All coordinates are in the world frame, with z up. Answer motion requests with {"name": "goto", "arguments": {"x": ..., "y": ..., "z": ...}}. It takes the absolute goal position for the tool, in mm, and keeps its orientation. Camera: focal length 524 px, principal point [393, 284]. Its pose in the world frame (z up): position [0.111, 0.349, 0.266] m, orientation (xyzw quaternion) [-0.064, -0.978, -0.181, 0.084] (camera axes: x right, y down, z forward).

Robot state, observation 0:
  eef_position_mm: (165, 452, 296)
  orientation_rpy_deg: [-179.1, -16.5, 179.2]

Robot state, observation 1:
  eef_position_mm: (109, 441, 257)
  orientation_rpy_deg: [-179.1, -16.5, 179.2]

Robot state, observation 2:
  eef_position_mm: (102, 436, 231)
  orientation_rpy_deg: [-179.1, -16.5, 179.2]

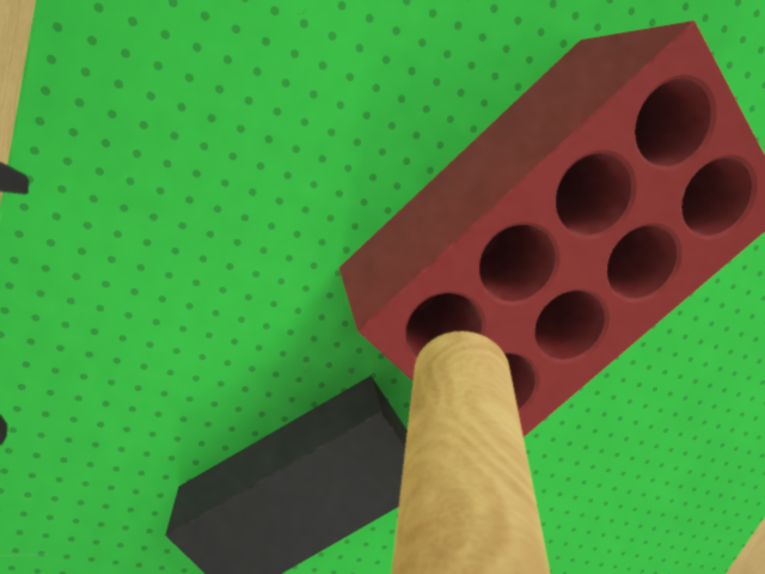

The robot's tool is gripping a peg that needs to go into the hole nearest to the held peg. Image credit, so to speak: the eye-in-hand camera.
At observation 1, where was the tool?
(109, 441, 257)
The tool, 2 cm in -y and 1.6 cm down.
{"name": "goto", "arguments": {"x": 102, "y": 416, "z": 215}}
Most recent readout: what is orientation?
[-179.1, -16.5, 179.2]
